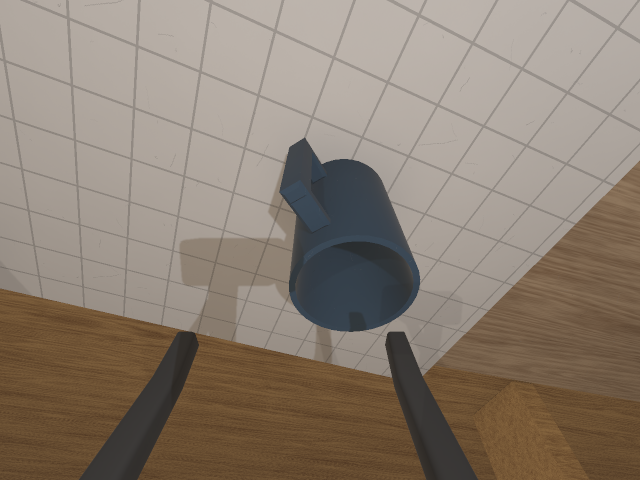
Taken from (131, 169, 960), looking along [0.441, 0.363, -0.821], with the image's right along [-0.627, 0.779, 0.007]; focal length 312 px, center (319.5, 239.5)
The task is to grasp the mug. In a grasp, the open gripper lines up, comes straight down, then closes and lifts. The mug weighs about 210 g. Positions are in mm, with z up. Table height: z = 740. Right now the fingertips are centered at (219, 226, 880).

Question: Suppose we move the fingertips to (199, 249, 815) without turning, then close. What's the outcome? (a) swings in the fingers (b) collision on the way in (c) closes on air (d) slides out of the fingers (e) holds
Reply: e

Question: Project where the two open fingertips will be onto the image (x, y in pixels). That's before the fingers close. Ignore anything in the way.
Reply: (284, 243) and (417, 243)
